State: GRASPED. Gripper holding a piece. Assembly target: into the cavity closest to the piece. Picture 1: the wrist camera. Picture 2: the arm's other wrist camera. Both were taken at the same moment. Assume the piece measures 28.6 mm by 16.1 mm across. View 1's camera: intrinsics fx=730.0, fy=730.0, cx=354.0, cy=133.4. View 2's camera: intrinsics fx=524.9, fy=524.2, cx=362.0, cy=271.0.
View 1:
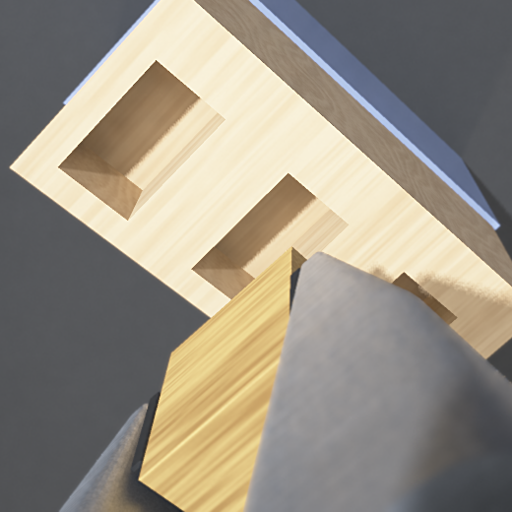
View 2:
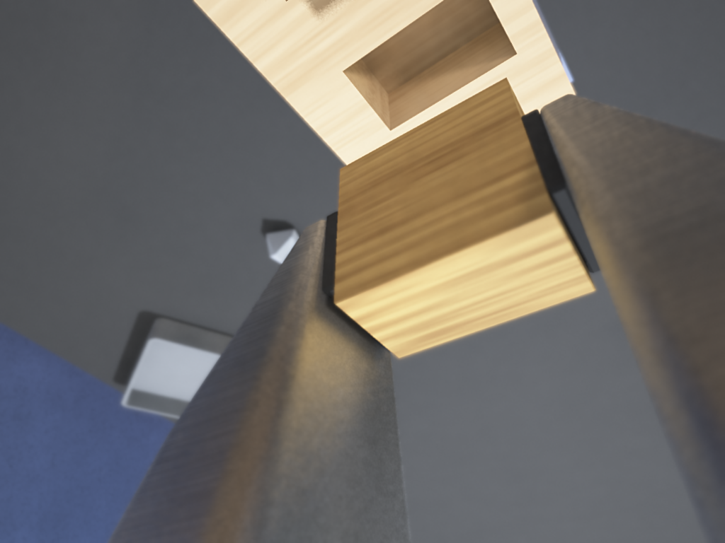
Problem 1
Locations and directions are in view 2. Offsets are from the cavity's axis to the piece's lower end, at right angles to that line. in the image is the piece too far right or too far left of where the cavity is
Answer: too far left
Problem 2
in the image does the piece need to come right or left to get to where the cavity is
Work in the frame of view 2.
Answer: right
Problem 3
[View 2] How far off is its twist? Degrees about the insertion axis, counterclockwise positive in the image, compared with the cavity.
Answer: -2
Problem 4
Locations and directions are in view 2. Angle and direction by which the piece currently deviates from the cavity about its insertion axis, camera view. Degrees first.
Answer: 2° clockwise
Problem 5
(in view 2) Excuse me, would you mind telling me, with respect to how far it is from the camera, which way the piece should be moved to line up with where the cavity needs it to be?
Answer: Nearer the camera
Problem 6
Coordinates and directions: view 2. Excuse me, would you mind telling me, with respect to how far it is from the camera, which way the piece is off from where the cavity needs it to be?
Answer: Too far from the camera
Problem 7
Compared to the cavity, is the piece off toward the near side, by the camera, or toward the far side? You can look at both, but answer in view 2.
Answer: Toward the far side, 0.8 mm.
